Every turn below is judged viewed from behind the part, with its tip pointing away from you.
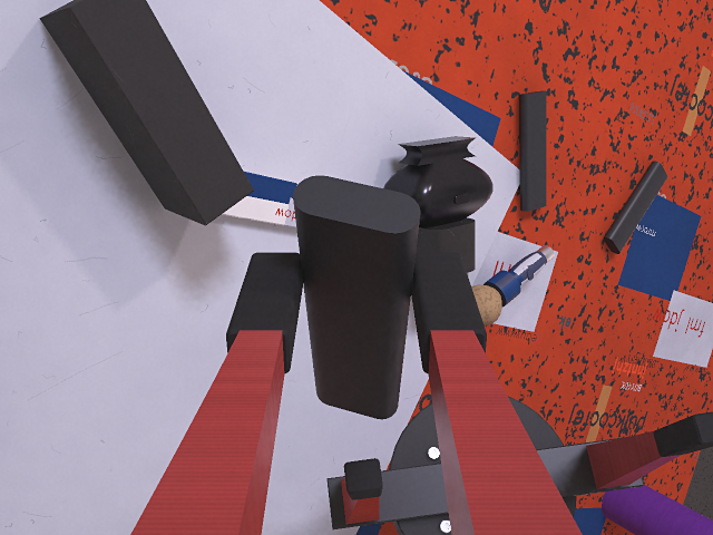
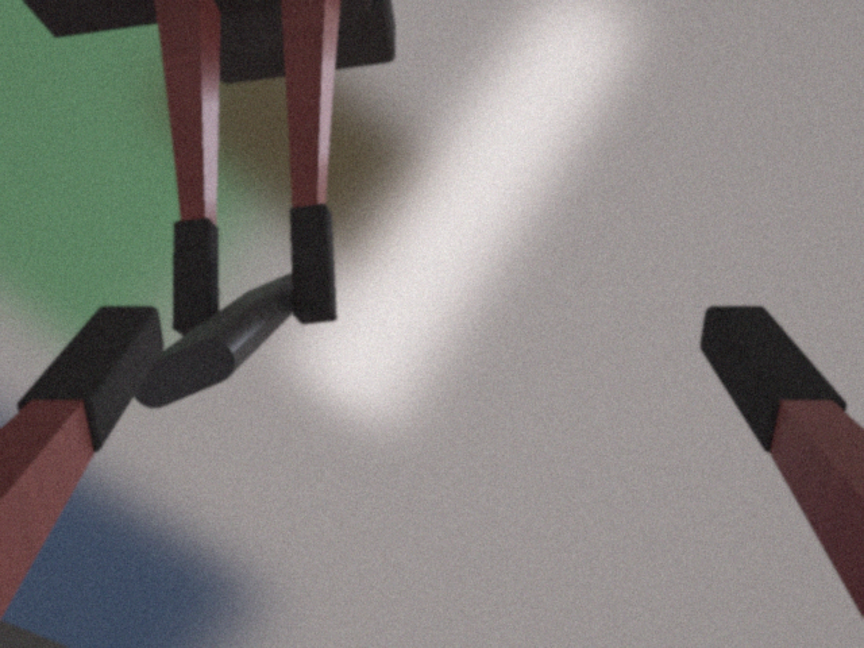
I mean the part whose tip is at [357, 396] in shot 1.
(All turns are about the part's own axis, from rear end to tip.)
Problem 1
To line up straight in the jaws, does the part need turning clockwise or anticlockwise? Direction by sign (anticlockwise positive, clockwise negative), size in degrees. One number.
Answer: 16.7
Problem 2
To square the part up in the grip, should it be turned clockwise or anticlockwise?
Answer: Anticlockwise
